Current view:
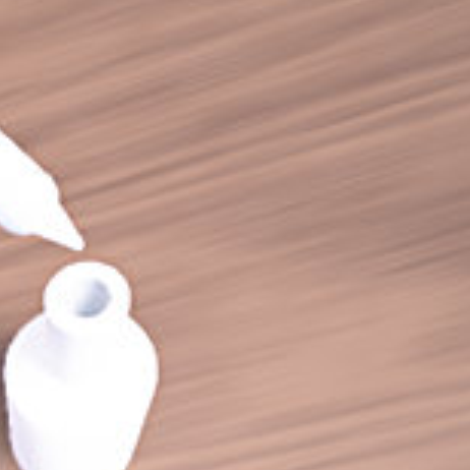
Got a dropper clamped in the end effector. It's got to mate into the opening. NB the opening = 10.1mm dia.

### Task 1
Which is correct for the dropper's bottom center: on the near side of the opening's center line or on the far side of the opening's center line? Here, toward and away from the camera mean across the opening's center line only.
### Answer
far side
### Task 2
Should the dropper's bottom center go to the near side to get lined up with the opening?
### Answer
yes
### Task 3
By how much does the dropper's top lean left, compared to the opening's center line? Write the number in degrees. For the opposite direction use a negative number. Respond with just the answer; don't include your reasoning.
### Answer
20.5
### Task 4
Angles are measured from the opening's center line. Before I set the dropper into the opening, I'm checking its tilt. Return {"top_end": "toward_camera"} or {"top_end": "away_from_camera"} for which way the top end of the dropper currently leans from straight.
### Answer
{"top_end": "toward_camera"}
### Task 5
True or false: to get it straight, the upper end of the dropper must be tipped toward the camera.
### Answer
False
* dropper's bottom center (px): (78, 244)
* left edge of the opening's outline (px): (61, 296)
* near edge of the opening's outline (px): (84, 319)
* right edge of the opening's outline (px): (112, 298)
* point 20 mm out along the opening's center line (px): (93, 240)
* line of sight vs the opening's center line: 29.7°
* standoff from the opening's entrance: 0.5 mm
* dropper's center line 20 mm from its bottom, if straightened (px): (83, 182)
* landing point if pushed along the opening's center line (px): (78, 246)
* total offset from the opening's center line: 12.2 mm
